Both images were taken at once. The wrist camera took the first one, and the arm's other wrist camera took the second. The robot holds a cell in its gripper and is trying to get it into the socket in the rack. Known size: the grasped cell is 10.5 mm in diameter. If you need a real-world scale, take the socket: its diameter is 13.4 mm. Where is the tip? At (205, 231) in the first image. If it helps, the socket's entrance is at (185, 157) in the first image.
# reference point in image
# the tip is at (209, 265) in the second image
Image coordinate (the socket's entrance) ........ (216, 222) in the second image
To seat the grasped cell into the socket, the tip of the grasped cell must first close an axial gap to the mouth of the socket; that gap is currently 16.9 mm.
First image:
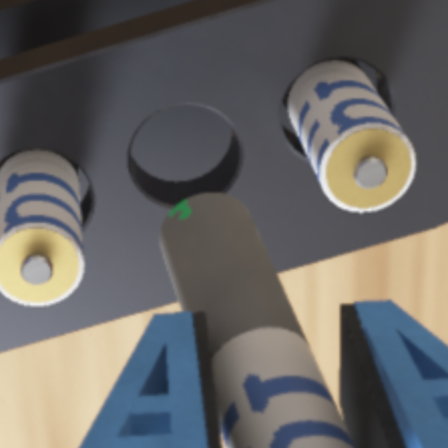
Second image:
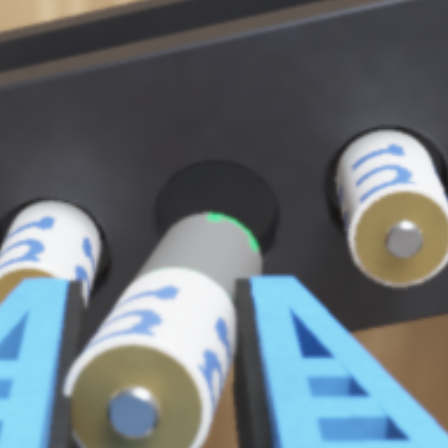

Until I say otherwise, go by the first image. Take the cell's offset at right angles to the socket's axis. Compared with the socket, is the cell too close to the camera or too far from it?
Too far
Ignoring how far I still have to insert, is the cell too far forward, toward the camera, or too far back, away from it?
It's too far back.
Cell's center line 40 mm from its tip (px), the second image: (144, 391)
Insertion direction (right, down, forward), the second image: [0.05, -0.40, 0.91]
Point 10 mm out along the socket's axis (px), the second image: (214, 253)
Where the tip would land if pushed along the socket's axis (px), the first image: (189, 167)
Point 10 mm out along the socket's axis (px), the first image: (194, 193)
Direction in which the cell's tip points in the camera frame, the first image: [-0.17, -0.57, 0.80]
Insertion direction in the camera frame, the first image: [-0.07, -0.48, 0.88]
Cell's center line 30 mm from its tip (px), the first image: (277, 416)
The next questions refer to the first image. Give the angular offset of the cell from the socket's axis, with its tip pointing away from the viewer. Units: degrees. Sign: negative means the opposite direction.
-8
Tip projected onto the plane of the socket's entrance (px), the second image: (212, 211)
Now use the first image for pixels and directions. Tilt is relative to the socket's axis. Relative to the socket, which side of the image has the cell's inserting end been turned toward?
Left
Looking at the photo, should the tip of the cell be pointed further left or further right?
It should be pointed further right.
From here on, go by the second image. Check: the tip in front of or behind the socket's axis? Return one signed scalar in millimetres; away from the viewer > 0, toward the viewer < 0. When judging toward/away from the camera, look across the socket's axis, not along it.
-1.3
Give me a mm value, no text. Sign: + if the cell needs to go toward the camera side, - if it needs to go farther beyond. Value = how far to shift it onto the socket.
-1.3
